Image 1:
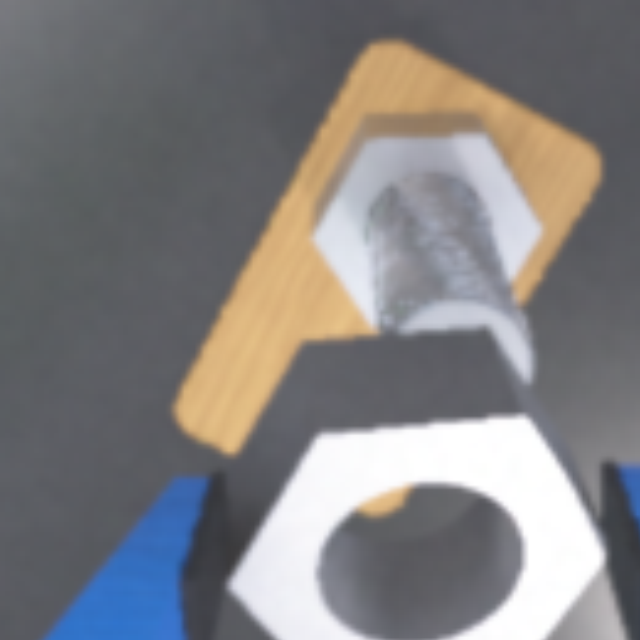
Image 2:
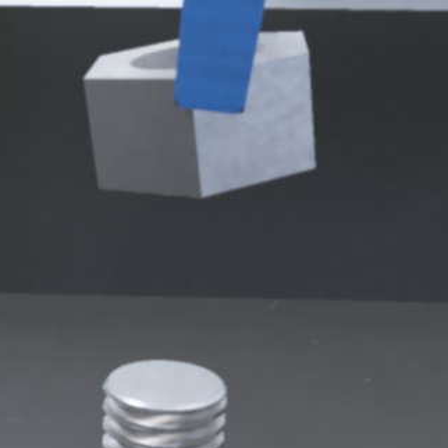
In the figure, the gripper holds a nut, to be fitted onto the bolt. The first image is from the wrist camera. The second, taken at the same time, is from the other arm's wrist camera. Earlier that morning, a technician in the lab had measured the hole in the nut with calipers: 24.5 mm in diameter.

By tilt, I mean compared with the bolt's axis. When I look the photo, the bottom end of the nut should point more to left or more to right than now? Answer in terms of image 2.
left

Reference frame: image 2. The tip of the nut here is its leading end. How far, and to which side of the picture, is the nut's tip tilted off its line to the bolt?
8° to the right

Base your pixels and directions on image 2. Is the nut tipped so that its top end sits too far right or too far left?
left

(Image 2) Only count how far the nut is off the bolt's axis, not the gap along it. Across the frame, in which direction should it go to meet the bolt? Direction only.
left

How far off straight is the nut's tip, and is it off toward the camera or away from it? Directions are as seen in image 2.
5°, away from the camera

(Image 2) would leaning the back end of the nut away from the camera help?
yes

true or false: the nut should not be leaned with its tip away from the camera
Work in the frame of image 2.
true

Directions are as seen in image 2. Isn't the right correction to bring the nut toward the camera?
Yes

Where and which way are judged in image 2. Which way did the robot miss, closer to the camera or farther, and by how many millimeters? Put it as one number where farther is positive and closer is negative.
+11.3 mm

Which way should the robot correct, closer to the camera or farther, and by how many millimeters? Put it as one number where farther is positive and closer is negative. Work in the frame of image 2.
-11.3 mm
